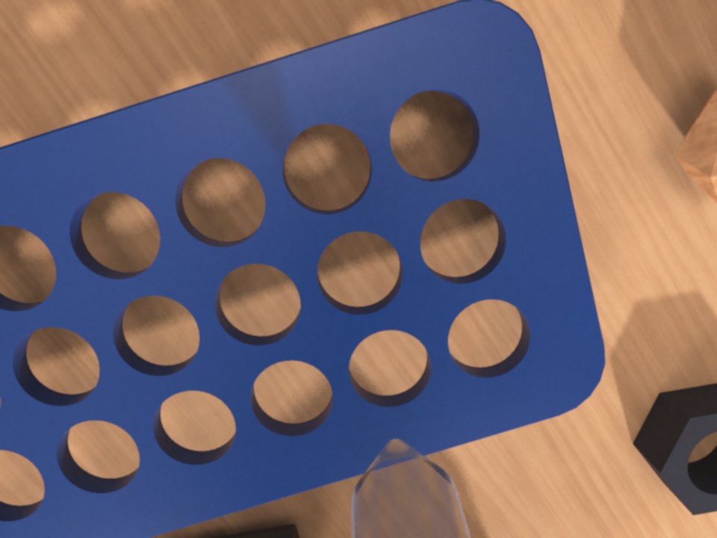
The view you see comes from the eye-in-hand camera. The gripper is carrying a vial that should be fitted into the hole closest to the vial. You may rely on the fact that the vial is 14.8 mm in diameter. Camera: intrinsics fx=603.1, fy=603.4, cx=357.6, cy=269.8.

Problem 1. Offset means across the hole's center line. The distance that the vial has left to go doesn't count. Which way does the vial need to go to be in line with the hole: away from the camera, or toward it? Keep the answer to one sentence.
It needs to go toward the camera.
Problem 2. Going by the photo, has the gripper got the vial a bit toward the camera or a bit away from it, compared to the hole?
A bit away from the camera, 2.6 mm.
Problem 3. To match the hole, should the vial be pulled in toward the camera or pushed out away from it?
Pulled in
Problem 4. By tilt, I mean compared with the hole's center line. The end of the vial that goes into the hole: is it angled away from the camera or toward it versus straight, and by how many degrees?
Toward the camera, 2°
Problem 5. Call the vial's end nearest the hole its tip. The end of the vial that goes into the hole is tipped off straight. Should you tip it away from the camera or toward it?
away
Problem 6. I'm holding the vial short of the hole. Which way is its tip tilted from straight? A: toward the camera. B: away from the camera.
A
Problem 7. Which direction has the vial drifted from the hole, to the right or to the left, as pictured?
It has drifted to the left.
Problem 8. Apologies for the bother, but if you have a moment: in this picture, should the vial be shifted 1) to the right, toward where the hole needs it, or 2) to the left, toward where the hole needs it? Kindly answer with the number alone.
1
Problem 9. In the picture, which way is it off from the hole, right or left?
left
